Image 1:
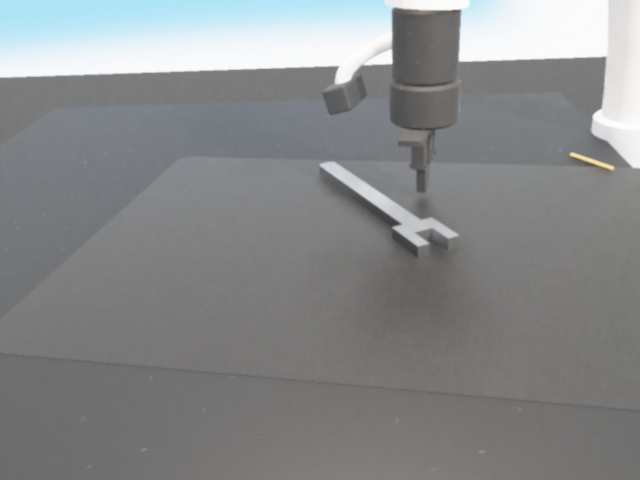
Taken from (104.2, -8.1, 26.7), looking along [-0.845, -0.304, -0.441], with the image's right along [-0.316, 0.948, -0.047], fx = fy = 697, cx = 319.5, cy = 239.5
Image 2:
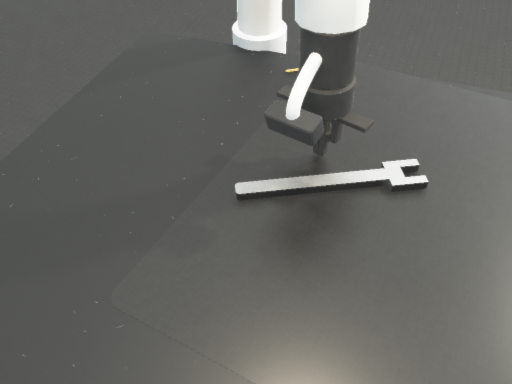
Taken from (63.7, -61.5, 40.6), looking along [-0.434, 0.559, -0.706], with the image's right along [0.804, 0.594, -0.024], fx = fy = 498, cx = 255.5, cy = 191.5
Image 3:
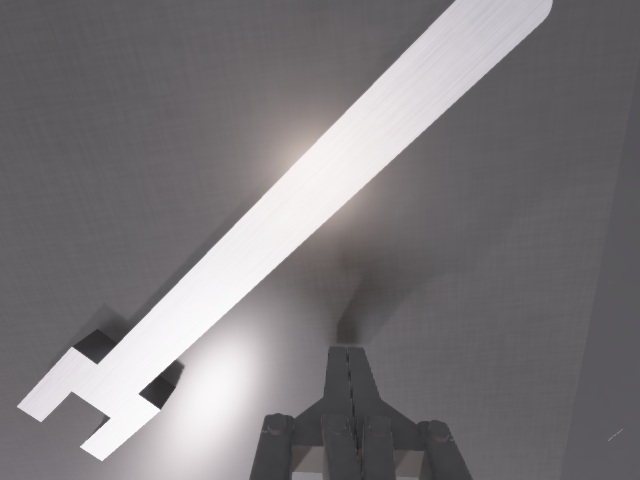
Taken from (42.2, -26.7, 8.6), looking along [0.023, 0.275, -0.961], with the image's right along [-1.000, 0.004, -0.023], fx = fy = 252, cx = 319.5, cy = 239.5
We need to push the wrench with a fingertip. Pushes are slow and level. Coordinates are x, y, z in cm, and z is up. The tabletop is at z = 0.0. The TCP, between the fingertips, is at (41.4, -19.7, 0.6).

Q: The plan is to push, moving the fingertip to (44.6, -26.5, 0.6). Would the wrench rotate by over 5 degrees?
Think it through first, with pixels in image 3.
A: The push goes from (345, 356) to (248, 172).
In image 3, it goes mostly up.
The center of mass is at (221, 279).
The push's line passes right of the center of mass.
Pushing up, right of the center of mass, turns it counterclockwise.
Answer: Yes.
